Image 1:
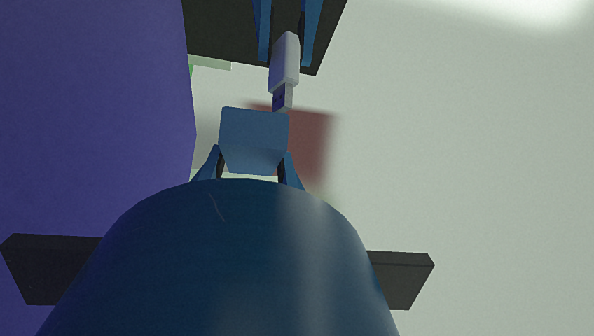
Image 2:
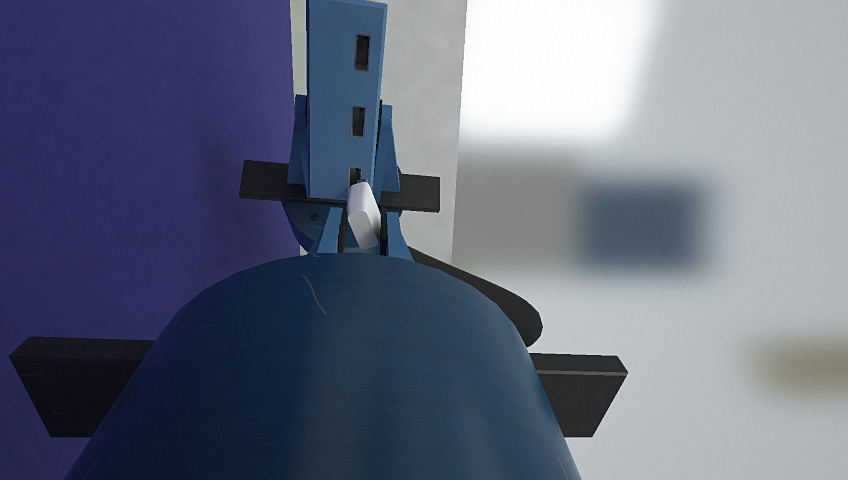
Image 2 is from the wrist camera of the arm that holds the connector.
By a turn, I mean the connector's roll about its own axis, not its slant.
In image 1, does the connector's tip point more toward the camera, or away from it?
toward
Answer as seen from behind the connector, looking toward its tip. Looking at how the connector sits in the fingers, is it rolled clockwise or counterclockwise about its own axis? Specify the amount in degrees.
counterclockwise, 23°
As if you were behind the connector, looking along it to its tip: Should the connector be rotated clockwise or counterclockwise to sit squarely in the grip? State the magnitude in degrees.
clockwise, 23°
